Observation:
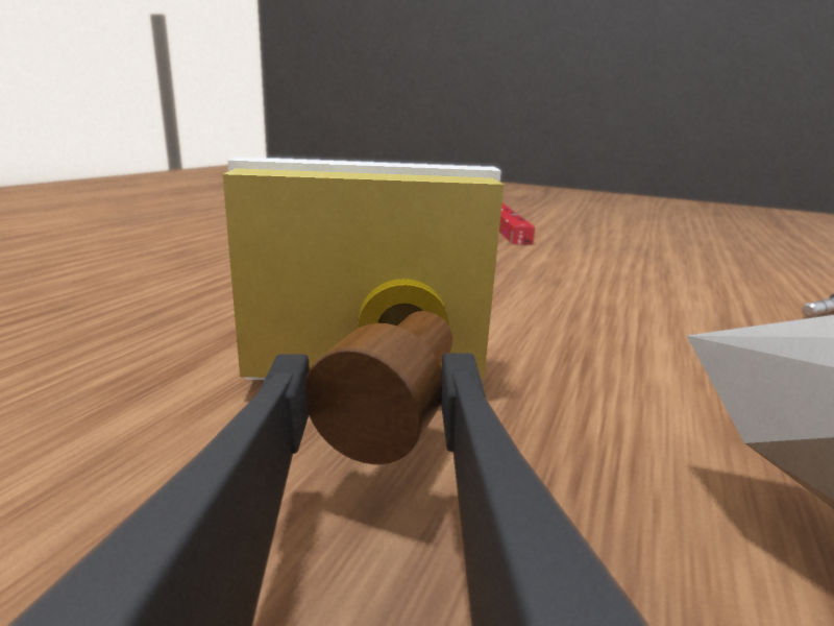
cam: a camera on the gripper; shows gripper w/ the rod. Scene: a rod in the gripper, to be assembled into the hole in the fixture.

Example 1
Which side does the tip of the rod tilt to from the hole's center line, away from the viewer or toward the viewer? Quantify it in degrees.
away, 5°
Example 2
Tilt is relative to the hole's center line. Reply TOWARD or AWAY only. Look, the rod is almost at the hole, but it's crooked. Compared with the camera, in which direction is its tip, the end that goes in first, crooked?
AWAY
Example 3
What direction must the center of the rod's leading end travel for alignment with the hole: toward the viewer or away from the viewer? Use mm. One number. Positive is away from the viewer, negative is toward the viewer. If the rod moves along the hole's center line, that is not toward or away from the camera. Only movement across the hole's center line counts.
1
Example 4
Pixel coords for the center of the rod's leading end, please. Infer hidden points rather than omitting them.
[426, 337]
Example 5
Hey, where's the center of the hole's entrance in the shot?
[403, 328]
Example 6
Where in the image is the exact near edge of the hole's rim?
[399, 303]
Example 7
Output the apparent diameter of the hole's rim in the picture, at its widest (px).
54 px
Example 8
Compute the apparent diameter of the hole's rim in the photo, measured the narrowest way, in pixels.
49 px
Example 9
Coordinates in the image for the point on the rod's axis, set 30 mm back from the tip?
[379, 387]
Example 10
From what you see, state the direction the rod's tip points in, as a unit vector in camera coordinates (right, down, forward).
[0.35, -0.33, 0.88]
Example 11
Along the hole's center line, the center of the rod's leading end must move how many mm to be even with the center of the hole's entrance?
10 mm
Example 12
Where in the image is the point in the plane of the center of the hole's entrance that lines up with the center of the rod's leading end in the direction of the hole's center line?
[423, 322]
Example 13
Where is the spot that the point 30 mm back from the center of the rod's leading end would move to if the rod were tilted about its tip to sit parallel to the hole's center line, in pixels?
[438, 393]
